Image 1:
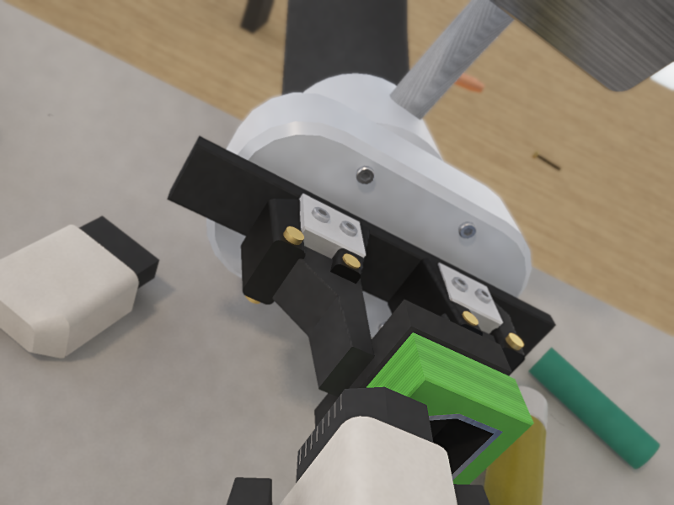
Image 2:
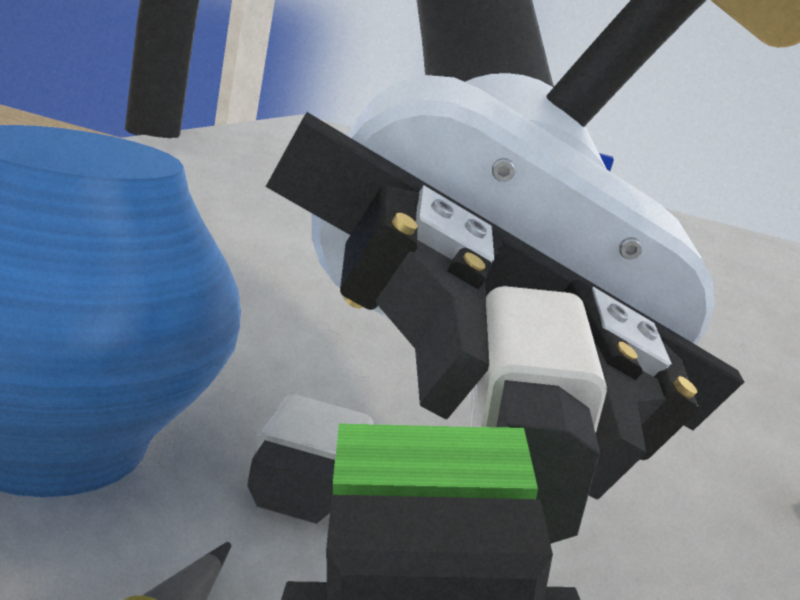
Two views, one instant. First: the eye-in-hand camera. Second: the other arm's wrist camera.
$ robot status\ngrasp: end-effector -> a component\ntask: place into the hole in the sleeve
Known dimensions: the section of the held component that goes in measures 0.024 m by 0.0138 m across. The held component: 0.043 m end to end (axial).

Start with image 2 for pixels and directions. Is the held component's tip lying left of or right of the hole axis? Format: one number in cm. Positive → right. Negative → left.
1.78
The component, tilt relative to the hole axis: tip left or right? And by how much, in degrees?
4.4° left
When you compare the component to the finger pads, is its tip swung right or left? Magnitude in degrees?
0.0°
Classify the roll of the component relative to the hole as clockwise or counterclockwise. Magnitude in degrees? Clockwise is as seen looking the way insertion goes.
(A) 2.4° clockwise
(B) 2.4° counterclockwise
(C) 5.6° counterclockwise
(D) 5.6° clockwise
B
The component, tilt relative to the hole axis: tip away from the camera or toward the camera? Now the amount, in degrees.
0.9° toward
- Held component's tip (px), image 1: (355, 434)
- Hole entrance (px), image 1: (423, 461)
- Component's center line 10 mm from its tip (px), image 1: (357, 481)
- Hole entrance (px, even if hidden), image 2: (424, 518)
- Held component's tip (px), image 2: (542, 491)
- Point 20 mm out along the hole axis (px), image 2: (420, 430)
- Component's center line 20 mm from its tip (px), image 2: (531, 409)
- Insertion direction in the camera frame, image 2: [0.00, 0.49, -0.87]
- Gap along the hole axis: 0.29 cm
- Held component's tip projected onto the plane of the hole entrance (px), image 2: (545, 505)
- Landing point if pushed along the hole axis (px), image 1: (353, 421)
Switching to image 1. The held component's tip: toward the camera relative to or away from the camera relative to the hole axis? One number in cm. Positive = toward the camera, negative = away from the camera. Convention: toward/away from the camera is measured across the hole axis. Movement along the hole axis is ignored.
1.38
